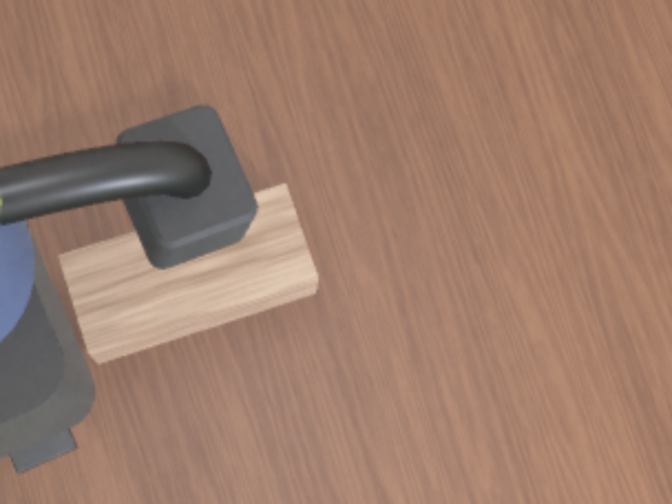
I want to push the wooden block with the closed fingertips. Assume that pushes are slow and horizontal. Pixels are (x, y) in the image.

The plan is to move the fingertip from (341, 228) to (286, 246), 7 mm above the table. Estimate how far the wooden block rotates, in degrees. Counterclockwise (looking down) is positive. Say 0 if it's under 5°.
0
